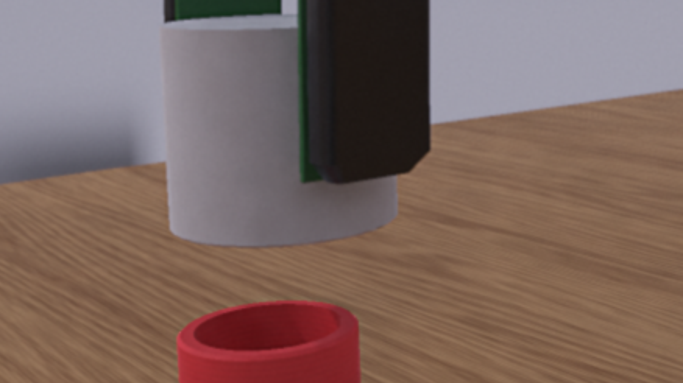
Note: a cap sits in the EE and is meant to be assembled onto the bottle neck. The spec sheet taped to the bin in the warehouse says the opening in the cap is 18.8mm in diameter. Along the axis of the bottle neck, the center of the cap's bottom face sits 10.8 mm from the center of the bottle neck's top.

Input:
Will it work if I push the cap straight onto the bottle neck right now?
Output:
No. Move the cap 2 mm left. Then slide it straight on.
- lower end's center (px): (286, 220)
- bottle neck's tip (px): (268, 326)
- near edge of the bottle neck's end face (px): (269, 355)
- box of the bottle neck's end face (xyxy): [176, 299, 358, 357]
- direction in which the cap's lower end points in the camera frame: [0.02, 0.99, 0.10]
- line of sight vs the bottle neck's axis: 72 degrees
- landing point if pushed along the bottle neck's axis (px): (291, 325)
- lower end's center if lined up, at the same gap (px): (263, 221)
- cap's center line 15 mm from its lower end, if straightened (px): (279, 71)
